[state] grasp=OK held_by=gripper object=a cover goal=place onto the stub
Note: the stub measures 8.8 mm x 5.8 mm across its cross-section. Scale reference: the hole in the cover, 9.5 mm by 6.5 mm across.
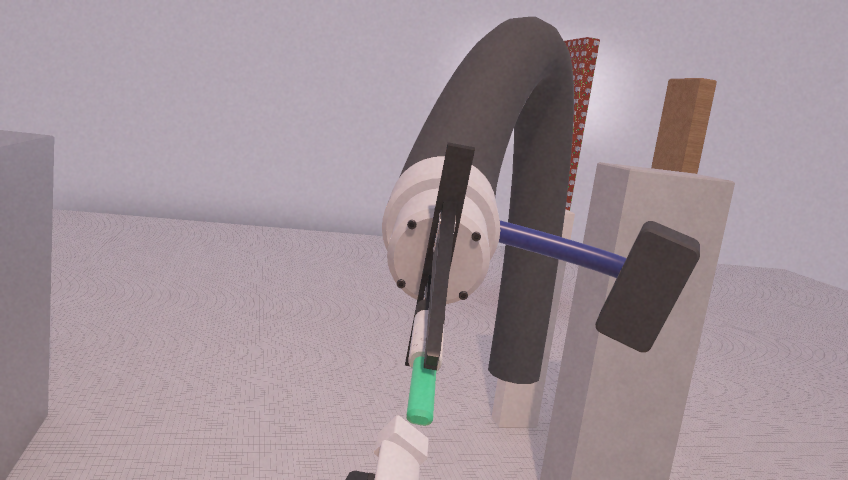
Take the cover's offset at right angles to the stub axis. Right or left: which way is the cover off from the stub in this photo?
It's off to the left.

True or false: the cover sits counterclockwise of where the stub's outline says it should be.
False.

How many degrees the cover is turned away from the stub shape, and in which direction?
31° clockwise

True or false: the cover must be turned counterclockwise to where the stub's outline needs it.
True

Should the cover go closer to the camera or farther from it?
Farther

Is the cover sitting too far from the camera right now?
No

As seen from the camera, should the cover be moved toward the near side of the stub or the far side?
far
